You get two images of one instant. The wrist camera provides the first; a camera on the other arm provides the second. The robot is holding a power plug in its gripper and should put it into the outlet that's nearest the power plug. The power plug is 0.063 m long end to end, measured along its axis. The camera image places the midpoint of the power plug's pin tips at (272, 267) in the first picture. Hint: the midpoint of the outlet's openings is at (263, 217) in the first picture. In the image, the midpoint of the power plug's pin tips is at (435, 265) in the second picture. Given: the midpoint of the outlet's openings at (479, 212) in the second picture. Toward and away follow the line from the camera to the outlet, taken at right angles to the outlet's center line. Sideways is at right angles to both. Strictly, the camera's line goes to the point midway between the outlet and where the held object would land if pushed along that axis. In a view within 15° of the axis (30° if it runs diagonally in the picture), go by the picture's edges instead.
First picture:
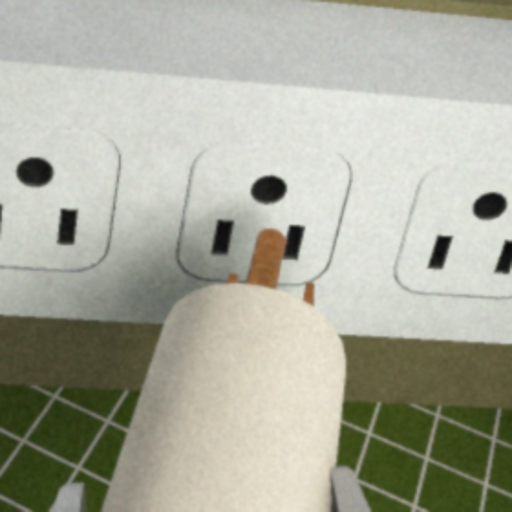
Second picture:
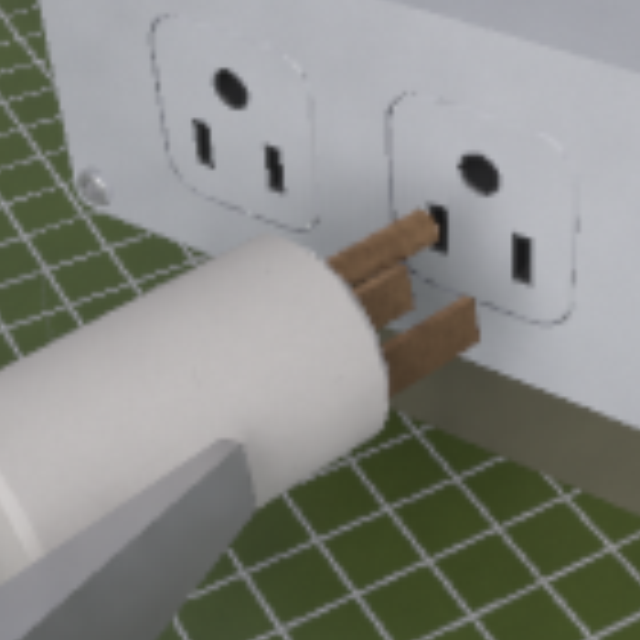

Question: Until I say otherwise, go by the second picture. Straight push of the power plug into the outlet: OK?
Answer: Not yet. Swing the power plug's tail end 13° toward the bottom of the picture and 10° toward the viewer, pivoting on its leading end. Twist it 10° clockwise, as seen from its tail end. Shift the power plug 0.9 mm toward the top of the picture and 0.8 mm toward the viewer. Then push it straight in.
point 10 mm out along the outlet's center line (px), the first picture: (270, 257)
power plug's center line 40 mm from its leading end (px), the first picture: (226, 474)
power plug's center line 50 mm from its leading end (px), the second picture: (87, 465)
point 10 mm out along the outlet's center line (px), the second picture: (437, 253)
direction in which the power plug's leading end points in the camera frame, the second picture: [0.76, -0.43, 0.49]
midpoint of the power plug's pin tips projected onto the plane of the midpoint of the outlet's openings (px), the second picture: (481, 220)
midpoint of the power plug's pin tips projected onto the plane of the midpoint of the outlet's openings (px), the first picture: (263, 222)
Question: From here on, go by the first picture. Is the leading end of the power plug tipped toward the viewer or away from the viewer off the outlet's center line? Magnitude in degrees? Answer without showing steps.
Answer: away, 4°
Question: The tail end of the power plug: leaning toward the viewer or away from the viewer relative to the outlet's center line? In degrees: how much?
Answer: toward, 4°
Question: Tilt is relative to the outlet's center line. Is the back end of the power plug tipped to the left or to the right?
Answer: left
